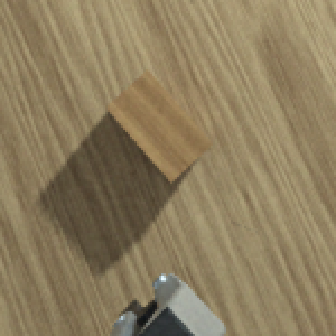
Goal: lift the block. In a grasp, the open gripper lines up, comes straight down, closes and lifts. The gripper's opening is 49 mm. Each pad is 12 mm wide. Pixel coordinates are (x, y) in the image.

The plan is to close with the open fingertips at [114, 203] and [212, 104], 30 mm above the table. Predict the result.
The fingers miss it, and close on air.
